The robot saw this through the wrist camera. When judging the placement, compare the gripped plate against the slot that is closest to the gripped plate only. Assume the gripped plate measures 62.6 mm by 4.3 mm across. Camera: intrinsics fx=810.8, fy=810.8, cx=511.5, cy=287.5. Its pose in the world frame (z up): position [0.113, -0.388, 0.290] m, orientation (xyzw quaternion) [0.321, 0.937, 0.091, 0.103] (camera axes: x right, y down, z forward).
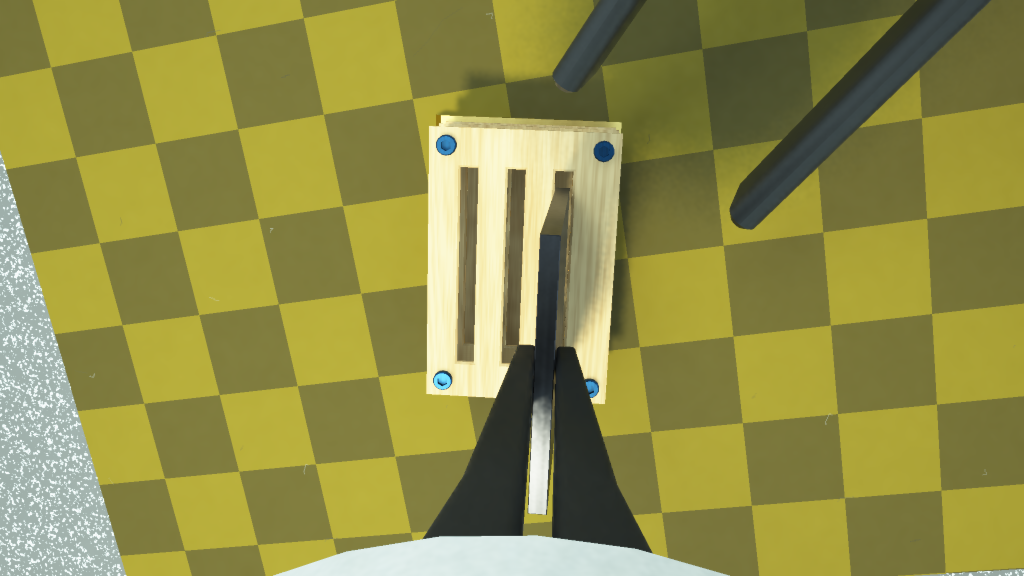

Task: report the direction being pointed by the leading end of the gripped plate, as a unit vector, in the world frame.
[0.04, -0.02, -1.00]

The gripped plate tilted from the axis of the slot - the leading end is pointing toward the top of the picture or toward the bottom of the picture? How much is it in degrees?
Down, 1°

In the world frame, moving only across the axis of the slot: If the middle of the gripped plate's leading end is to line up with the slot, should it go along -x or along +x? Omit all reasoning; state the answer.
-x

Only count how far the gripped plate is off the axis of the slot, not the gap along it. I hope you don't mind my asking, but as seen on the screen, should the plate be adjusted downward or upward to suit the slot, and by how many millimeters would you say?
Upward, 4.3 mm

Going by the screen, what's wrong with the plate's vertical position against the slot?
It's low

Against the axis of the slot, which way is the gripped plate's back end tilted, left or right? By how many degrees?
Left, 1°

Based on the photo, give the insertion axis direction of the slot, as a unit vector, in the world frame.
[0.05, -0.05, -1.00]

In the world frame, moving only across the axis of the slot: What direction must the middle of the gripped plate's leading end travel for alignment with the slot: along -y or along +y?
-y

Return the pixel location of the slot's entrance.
(559, 272)

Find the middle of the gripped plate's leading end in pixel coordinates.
(557, 286)

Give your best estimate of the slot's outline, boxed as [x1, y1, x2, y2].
[545, 171, 573, 367]

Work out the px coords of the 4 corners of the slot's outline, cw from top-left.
(555, 171), (573, 171), (563, 367), (545, 366)

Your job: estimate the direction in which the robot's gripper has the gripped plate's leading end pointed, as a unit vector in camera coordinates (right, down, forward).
[0.09, -0.23, 0.97]

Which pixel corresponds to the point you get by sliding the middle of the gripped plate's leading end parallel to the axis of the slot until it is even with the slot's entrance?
(558, 285)

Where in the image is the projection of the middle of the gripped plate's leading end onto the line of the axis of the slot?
(559, 273)

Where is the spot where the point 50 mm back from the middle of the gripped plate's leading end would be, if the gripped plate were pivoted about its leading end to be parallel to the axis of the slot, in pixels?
(556, 332)
